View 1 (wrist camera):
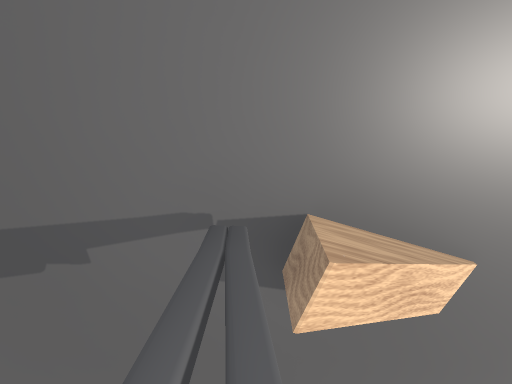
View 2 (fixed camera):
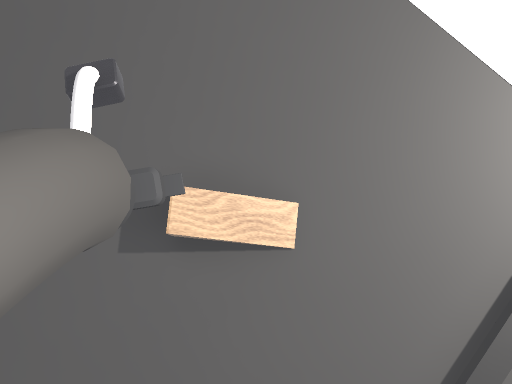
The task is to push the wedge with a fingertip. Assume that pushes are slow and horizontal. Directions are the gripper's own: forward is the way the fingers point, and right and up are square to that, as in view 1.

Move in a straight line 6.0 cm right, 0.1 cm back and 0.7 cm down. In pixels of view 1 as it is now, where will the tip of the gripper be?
[341, 248]

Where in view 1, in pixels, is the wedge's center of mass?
[364, 276]

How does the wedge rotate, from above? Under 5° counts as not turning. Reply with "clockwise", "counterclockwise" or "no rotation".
clockwise

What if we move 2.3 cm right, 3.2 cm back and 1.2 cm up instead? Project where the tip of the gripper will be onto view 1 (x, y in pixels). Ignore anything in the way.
[282, 259]
